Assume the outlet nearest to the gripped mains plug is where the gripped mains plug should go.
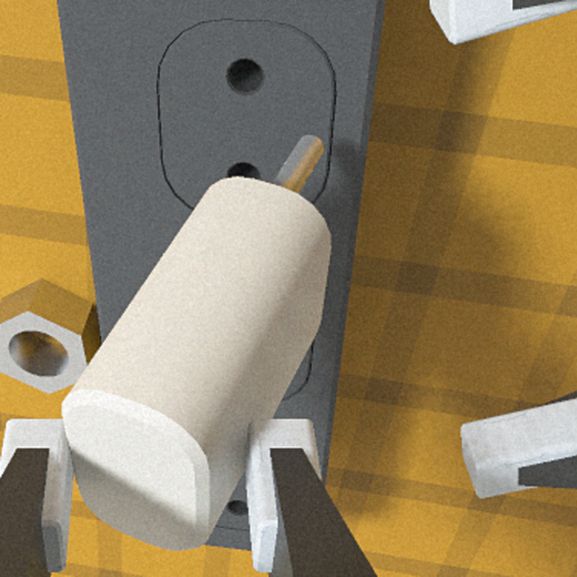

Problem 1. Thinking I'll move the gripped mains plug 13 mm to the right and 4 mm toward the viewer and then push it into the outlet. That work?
No. That move goes the wrong way. Swing the gripped mains plug's rear end 14.4 degrees to the right and 7.7 degrees toward the viewer, pivoting on its leading end. Twist it 2.7 degrees anticlockwise, as seen from its rear end. Shift the gripped mains plug 13 mm to the left and 4 mm toward the viewer. Then slide it straight in.
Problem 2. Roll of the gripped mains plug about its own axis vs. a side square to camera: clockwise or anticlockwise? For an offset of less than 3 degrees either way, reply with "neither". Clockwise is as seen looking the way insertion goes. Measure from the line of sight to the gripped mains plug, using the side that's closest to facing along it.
Anticlockwise
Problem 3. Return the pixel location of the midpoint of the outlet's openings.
(244, 129)
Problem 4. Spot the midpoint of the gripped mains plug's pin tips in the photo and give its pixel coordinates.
(307, 191)
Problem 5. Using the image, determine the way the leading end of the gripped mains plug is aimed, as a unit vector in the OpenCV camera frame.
[0.44, -0.75, 0.49]
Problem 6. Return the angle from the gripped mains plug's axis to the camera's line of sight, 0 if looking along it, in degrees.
42.4
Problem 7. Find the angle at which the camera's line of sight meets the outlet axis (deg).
30.8
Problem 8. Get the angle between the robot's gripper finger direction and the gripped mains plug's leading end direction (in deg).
28.2
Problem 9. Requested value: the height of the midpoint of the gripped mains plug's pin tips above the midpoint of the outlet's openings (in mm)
8
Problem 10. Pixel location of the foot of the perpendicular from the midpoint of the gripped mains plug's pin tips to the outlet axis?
(237, 155)
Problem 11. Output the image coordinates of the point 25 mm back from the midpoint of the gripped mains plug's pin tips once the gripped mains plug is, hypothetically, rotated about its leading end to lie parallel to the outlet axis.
(292, 283)
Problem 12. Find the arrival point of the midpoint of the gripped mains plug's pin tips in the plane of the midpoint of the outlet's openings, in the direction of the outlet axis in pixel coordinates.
(311, 165)
